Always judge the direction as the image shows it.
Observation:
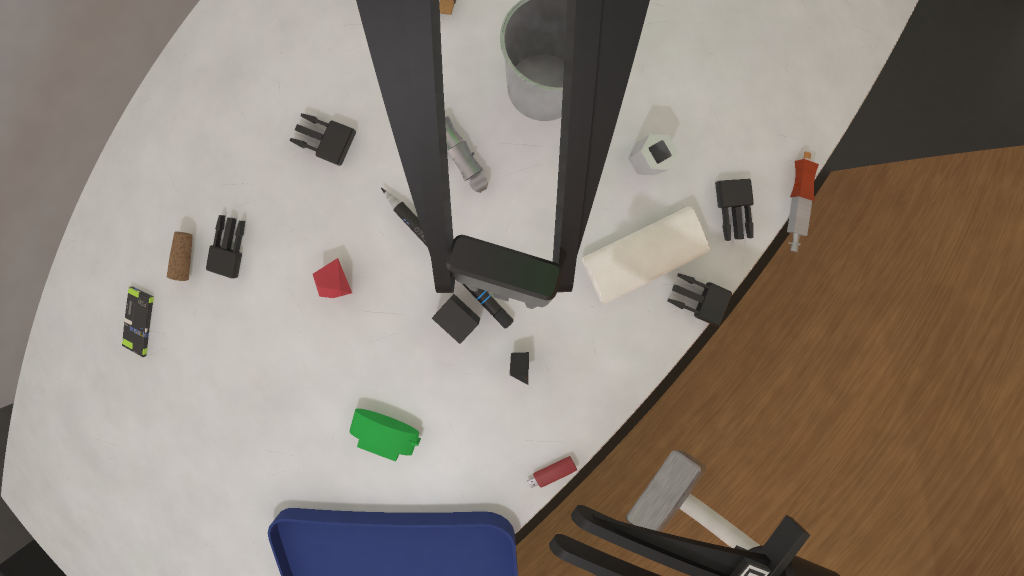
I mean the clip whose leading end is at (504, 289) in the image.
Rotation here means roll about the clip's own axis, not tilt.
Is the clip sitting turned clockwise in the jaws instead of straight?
Yes
